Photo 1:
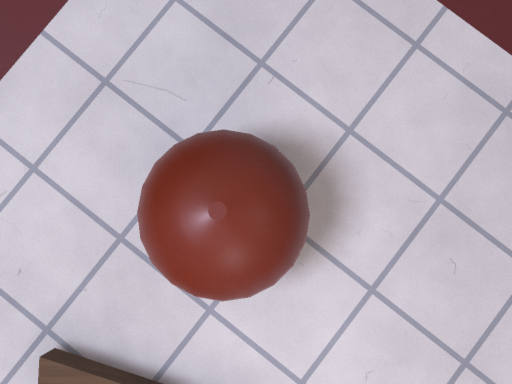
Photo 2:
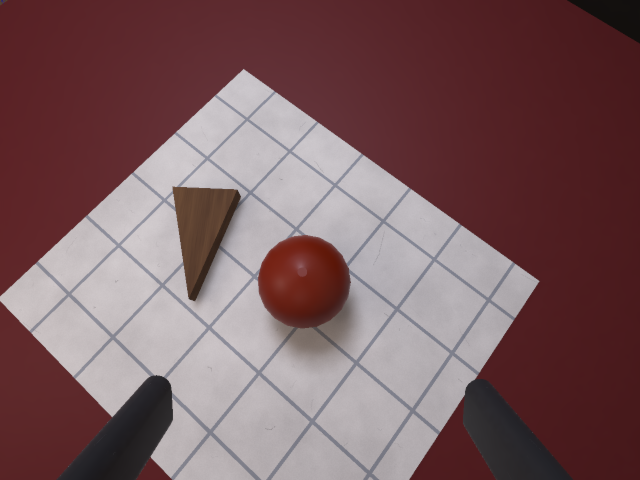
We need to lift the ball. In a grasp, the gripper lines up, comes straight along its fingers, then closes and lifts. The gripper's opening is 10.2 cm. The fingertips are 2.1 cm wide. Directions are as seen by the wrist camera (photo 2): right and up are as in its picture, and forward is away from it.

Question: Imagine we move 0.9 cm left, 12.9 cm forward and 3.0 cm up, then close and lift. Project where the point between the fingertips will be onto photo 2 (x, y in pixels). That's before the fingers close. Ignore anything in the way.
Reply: (305, 278)

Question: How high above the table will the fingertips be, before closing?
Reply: 6.9 cm

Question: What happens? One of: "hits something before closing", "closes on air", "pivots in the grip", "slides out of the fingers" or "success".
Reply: slides out of the fingers
